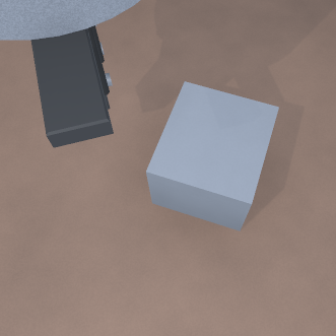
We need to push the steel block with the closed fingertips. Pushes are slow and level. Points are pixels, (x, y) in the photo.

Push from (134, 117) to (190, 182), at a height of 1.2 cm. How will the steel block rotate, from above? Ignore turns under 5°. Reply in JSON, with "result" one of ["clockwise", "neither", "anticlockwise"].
{"result": "anticlockwise"}
